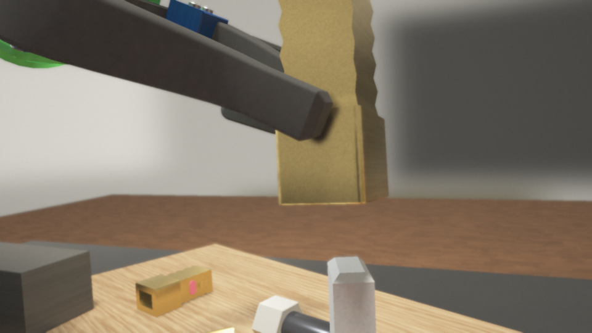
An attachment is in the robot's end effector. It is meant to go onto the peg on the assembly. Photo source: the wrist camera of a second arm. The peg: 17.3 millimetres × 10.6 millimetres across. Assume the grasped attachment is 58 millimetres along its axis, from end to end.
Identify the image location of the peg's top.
(348, 264)
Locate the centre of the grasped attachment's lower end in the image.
(337, 200)
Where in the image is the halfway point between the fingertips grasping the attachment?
(345, 117)
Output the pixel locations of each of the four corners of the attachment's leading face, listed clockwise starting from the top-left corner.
(276, 205), (318, 198), (390, 196), (364, 203)
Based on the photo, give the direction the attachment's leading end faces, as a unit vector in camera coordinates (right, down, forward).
[0.04, 1.00, -0.05]
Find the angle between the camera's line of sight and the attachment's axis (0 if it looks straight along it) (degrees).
87°
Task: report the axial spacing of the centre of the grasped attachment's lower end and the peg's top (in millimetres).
17.6 mm
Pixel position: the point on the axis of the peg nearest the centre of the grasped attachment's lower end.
(346, 200)
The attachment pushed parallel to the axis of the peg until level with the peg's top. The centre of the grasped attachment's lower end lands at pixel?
(339, 264)
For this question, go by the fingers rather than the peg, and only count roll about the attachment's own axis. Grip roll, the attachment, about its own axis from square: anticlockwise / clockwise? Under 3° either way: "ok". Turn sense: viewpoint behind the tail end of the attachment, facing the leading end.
ok
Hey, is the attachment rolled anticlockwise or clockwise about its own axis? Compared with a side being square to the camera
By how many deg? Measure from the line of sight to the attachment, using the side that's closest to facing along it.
clockwise, 18°
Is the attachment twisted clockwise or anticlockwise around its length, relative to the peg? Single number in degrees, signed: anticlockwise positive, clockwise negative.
-24
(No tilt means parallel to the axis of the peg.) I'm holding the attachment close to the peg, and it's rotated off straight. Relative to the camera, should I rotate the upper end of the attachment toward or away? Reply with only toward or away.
toward
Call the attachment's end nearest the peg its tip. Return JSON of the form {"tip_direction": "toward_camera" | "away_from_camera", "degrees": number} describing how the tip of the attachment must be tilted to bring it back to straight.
{"tip_direction": "away_from_camera", "degrees": 6}
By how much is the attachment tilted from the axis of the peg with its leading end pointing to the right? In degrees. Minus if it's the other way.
1
